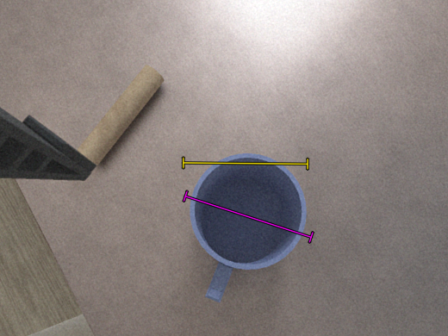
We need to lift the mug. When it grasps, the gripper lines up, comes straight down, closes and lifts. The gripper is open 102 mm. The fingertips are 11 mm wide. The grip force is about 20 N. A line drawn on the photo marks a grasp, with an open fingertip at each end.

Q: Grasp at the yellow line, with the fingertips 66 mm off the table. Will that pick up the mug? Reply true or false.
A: false
